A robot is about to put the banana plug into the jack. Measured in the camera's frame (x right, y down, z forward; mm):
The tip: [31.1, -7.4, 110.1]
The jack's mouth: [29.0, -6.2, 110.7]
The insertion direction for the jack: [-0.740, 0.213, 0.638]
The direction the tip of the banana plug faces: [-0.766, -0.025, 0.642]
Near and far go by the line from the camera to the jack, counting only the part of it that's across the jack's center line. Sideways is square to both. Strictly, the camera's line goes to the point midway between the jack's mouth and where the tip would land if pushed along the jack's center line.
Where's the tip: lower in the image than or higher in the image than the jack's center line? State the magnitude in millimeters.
Higher, 0.5 mm
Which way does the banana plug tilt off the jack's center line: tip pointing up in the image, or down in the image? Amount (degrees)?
Up, 13.7°
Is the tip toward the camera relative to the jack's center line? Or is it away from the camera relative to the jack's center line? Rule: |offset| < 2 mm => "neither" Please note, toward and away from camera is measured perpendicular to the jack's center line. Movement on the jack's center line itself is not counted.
neither
